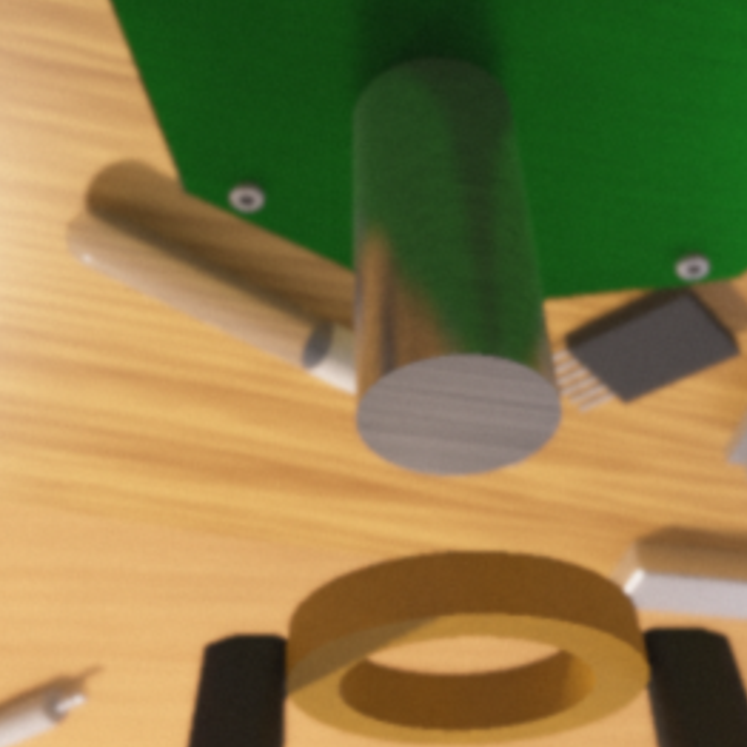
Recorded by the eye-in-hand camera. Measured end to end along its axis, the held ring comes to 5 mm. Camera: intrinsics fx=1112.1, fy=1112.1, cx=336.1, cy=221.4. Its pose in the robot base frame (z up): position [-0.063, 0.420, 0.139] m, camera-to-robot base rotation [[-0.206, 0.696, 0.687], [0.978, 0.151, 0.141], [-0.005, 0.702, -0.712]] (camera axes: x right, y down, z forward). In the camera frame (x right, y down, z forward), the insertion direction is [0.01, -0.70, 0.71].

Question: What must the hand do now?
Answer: Swing the held ring's back end 3° toward the viewer, pivoting on its leading end. Move the held ring 1.3 mm to the right and 0.7 mm away from the viewer. Then guide it straight on.
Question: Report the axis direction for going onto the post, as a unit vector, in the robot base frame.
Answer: [0.00, 0.00, -1.00]
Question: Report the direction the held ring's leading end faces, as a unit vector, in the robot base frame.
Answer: [-0.05, -0.02, -1.00]
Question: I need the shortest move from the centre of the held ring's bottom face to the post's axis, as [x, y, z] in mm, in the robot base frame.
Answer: [0.2, 1.5, 0.0]
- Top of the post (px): (458, 419)
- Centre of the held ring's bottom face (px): (461, 626)
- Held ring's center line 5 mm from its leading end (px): (465, 685)
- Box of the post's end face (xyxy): [356, 355, 562, 475]
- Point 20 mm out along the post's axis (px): (474, 607)
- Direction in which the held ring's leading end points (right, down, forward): [0.00, -0.74, 0.67]
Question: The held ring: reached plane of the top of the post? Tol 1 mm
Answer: No
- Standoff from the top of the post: 22.0 mm
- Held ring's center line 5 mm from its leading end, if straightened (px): (465, 684)
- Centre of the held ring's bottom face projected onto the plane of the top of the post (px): (444, 416)
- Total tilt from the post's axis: 3°
